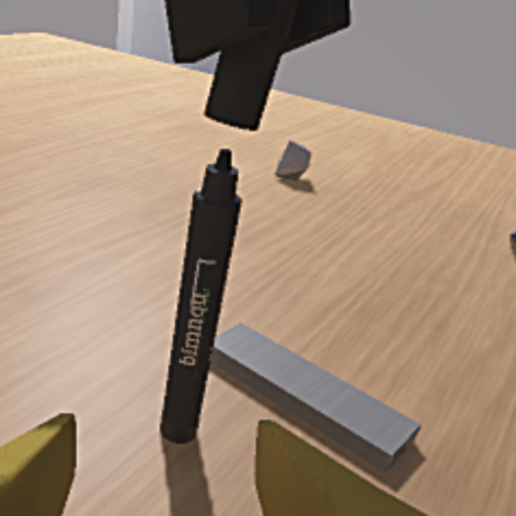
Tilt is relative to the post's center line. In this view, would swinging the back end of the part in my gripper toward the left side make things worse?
No
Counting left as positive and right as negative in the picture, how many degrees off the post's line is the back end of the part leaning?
-7°
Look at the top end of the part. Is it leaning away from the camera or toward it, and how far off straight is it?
Away from the camera, 7 degrees
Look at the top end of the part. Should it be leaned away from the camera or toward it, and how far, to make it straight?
Toward the camera, 7 degrees
